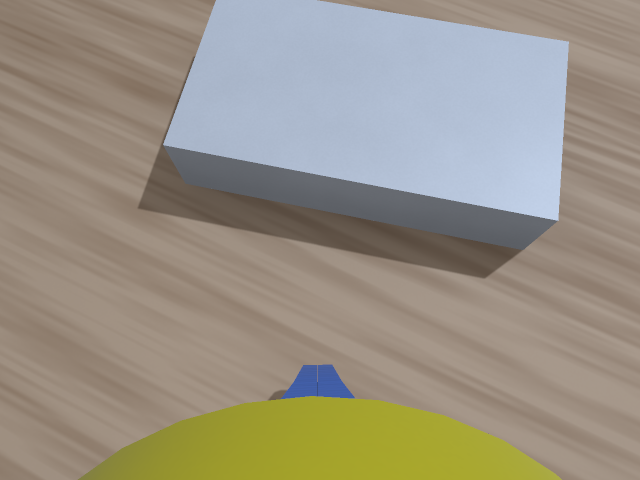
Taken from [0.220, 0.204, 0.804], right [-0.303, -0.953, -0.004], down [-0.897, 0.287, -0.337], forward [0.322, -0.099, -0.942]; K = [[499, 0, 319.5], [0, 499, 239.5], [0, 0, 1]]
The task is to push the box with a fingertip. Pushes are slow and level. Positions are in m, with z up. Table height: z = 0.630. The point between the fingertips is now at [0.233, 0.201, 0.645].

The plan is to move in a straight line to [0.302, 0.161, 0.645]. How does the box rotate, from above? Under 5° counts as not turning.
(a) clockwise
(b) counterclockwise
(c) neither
c

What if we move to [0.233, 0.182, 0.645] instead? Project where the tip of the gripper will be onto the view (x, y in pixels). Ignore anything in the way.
[374, 354]

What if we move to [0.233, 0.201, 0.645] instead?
[317, 373]
